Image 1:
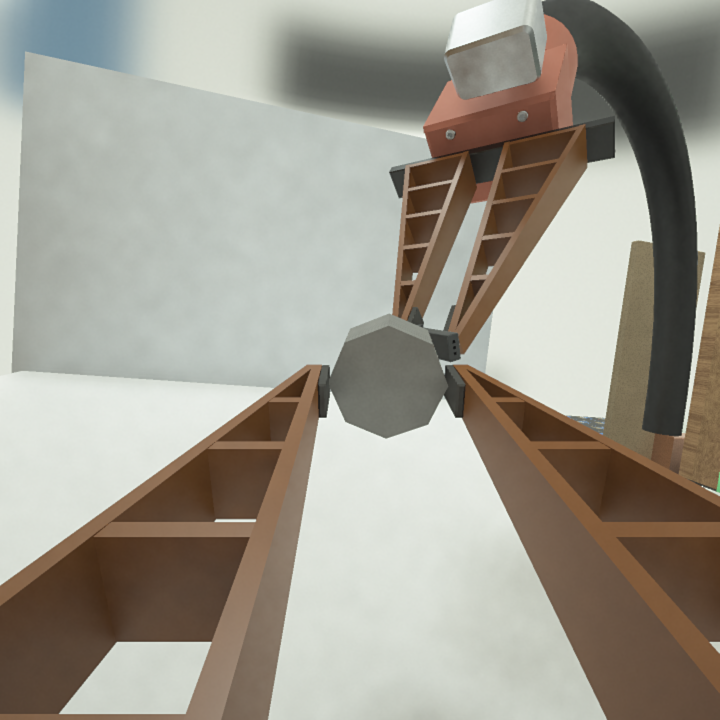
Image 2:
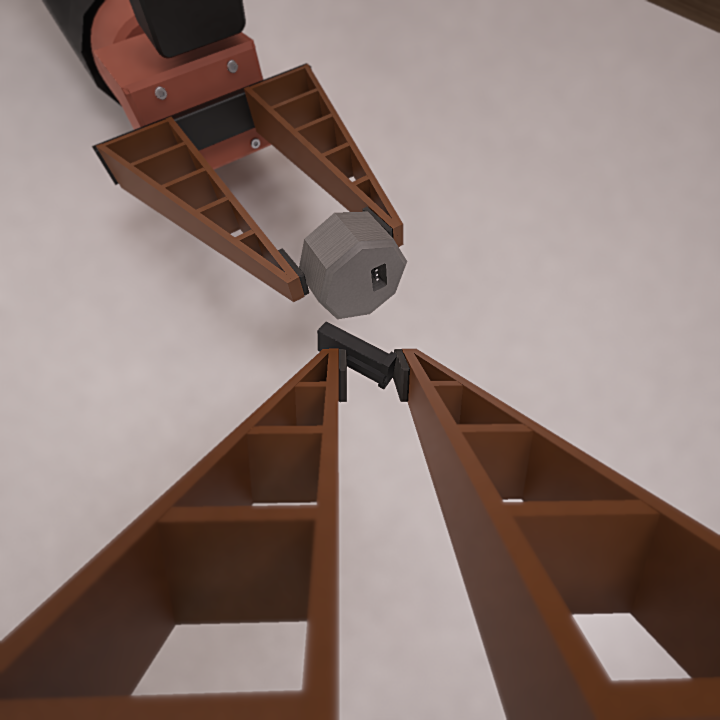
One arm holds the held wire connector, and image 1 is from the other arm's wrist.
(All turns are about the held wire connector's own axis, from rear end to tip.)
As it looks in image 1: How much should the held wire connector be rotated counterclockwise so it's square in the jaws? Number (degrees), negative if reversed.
-3
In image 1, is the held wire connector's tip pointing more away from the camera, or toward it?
Toward
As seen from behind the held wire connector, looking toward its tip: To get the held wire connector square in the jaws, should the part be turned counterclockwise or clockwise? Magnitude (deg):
Counterclockwise, 3°
